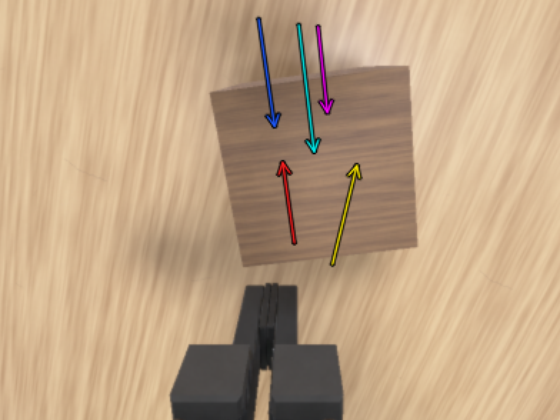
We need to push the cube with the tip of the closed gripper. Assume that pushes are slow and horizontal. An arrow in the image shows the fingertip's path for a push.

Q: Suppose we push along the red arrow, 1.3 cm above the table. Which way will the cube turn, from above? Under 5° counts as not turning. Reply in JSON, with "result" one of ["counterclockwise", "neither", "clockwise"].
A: {"result": "clockwise"}
